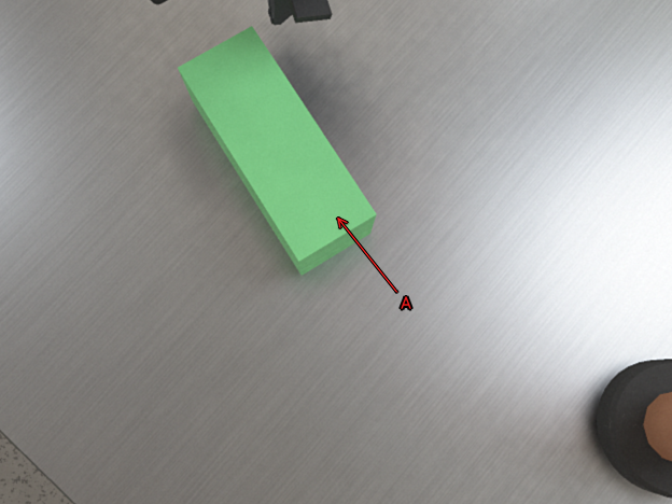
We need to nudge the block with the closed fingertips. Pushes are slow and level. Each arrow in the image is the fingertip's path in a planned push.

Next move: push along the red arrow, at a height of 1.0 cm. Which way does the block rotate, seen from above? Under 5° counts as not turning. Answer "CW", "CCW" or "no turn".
no turn
